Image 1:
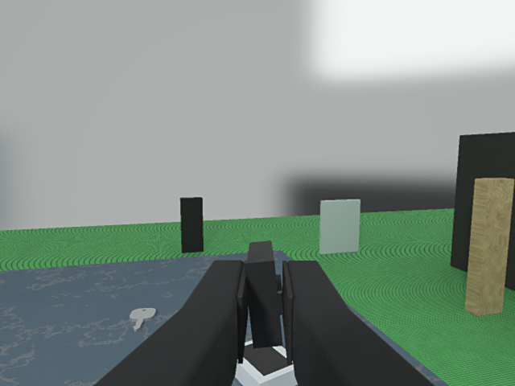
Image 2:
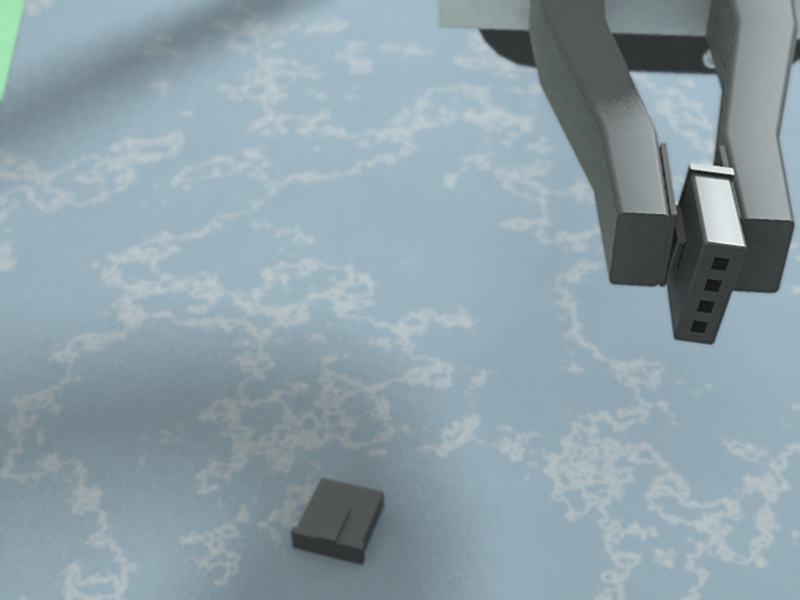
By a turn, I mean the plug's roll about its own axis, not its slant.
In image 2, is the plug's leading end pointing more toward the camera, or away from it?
toward
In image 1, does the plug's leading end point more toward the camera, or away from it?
away
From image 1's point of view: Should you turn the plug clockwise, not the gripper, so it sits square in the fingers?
yes
